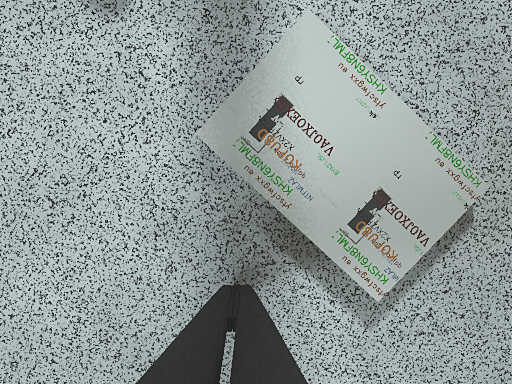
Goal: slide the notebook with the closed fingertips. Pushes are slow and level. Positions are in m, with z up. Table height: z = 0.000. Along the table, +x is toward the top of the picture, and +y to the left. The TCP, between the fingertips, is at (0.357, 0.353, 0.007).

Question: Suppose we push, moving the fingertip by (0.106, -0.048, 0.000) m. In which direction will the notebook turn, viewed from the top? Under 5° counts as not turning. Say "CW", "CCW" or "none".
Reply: CW

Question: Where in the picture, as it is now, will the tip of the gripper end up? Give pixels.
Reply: (319, 110)

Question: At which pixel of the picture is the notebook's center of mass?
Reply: (341, 161)
